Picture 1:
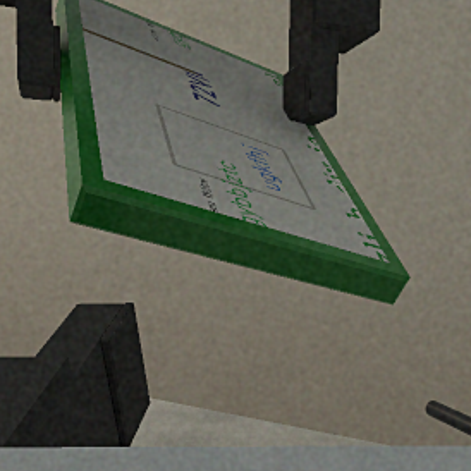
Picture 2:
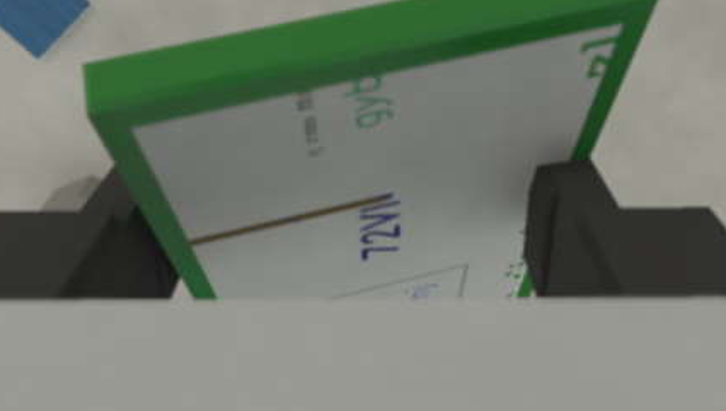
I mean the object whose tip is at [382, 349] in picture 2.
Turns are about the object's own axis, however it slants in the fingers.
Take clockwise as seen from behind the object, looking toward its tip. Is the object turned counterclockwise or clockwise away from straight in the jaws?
counterclockwise
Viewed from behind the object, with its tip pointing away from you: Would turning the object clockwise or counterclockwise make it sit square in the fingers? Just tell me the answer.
clockwise
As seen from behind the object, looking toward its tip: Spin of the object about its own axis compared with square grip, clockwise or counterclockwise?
counterclockwise
